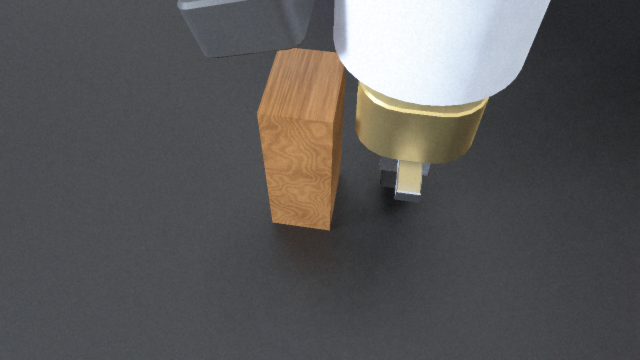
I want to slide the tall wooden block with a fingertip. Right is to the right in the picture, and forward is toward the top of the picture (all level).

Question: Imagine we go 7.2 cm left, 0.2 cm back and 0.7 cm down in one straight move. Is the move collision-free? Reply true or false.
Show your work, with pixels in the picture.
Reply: Path of the gripper's tip: (397, 179) to (264, 189)
Height above the table: 0.6 cm to -0.1 cm
After 0.9 cm, the body of the gripper hits the tall wooden block at (335, 123).
Answer: false
